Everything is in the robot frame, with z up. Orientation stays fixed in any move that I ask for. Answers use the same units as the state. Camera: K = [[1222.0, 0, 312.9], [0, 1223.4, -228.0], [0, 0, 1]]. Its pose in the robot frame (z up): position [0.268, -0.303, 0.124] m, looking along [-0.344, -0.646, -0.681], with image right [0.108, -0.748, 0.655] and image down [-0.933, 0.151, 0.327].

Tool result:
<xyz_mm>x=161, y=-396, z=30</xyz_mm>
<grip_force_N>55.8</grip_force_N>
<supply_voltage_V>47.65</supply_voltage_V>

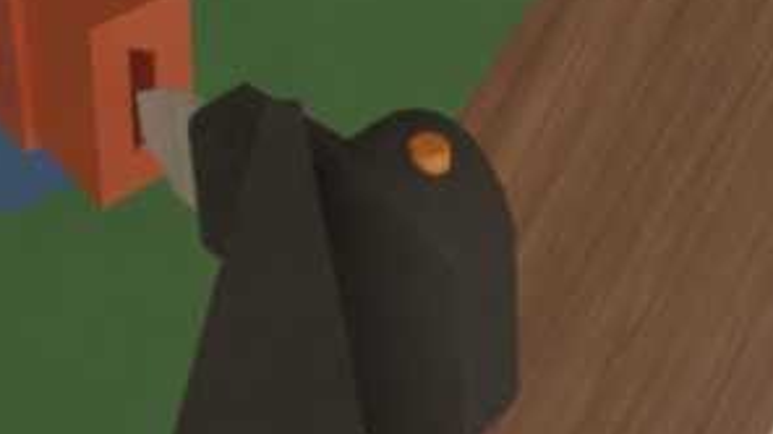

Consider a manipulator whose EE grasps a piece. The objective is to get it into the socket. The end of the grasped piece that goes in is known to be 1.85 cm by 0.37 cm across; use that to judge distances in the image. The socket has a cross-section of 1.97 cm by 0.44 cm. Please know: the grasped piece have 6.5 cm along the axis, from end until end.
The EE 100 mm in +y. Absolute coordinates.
x=161, y=-296, z=30
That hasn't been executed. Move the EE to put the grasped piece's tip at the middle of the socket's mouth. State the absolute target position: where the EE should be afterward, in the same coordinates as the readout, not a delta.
x=161, y=-398, z=27
